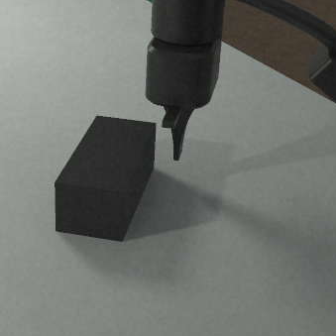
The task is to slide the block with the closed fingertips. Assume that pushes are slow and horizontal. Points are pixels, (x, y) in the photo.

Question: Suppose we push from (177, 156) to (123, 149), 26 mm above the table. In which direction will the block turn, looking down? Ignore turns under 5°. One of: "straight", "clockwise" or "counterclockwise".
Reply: counterclockwise

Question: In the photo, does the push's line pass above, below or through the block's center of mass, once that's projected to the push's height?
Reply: Above it

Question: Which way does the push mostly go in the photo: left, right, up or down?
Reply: left
